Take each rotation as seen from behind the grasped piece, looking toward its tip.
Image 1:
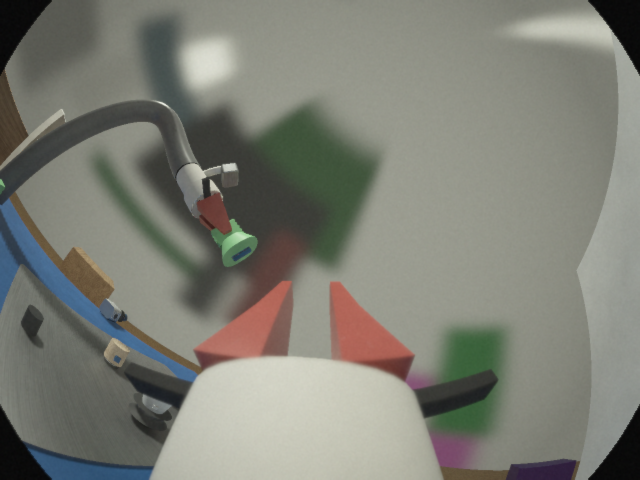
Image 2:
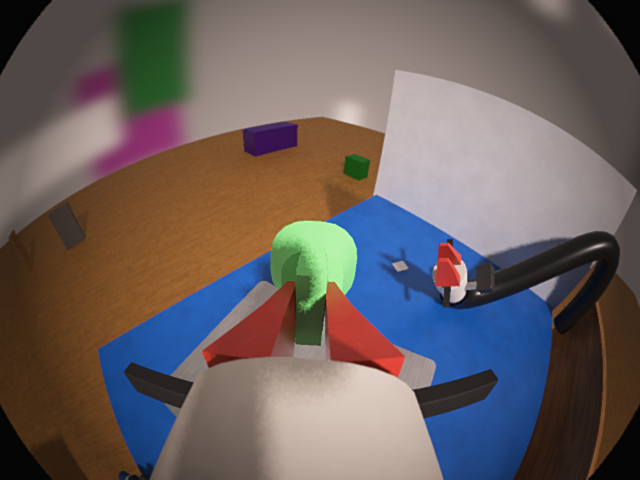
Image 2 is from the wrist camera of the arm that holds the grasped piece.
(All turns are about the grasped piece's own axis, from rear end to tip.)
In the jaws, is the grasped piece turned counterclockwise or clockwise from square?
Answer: clockwise
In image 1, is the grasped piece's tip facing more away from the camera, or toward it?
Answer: toward
